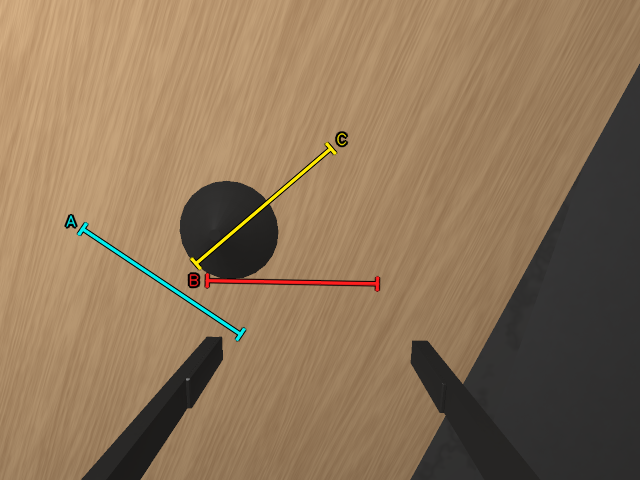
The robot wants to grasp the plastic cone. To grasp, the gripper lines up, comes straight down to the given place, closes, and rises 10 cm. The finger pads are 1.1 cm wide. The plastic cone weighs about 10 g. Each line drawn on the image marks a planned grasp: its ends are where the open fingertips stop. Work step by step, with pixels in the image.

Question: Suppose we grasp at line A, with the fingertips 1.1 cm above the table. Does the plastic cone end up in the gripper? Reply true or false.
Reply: Open fingertips: [82, 229] and [240, 334]
Way in: clear.
Between the pads: nothing. They close 2.0 cm to the side of it.
Answer: false
